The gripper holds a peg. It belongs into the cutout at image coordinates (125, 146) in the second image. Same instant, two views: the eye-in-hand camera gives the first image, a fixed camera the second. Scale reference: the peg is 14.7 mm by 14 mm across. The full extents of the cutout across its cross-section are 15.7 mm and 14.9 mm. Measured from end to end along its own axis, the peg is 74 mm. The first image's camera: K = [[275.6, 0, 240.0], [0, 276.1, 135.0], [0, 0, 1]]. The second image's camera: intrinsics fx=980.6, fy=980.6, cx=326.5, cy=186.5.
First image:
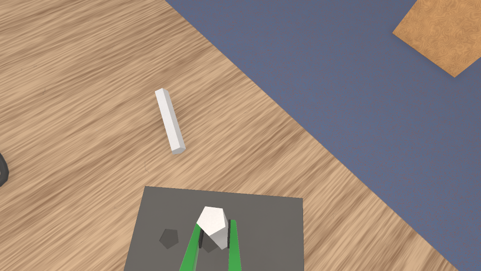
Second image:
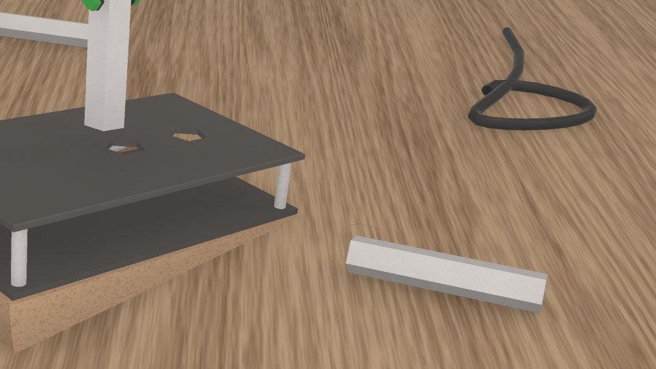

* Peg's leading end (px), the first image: x=223, y=238
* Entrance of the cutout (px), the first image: x=209, y=241
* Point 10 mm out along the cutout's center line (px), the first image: x=208, y=240
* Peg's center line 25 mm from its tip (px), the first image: x=220, y=233
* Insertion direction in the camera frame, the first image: [0.02, 0.47, 0.88]
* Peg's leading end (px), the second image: x=104, y=124
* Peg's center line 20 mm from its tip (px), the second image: x=107, y=73
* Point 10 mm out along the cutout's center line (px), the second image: x=126, y=122
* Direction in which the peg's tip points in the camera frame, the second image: [-0.13, 0.92, 0.37]
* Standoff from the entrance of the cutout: 11.8 mm
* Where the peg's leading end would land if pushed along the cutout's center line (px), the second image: x=103, y=153
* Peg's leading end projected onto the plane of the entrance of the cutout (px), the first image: x=224, y=240
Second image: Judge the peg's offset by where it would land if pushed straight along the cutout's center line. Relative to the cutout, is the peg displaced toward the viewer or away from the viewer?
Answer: Toward the viewer
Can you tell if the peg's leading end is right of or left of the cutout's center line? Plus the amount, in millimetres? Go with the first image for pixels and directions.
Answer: 11.7 mm right
